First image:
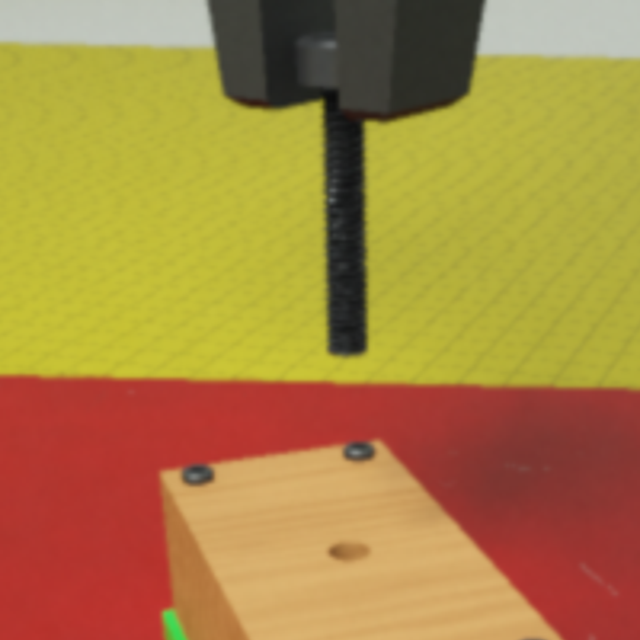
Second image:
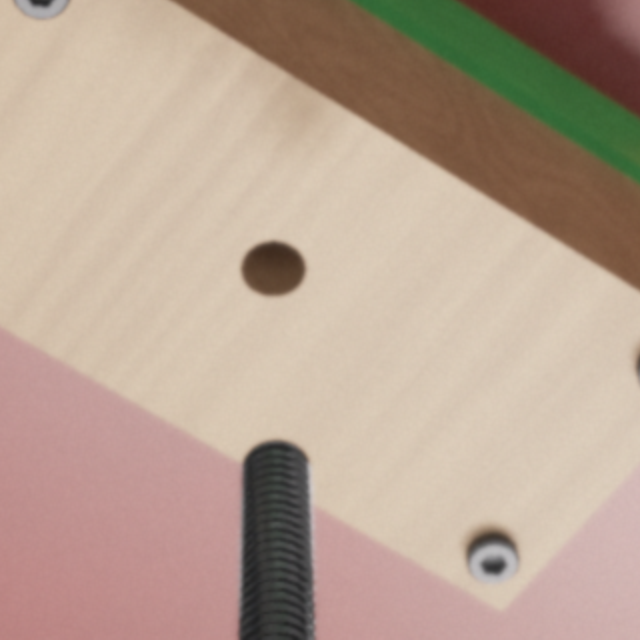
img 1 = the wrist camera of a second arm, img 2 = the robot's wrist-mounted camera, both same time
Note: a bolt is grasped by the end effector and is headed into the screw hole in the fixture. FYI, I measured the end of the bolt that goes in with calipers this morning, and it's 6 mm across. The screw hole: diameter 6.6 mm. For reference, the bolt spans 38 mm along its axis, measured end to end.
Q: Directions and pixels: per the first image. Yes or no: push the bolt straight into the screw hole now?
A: Yes. It's lined up and straight, so guide it straight in.
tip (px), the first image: [347, 351]
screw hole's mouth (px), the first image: [349, 551]
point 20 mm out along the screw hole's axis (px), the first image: [347, 422]
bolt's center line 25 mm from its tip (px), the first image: [344, 153]
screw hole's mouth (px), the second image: [273, 269]
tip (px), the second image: [276, 466]
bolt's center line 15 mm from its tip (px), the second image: [276, 593]
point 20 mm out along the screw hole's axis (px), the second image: [274, 394]
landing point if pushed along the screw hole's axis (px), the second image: [274, 267]
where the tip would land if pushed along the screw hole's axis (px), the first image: [350, 551]
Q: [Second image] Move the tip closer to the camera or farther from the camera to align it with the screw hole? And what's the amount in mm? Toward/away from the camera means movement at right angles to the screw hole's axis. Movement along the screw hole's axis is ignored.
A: 0 mm
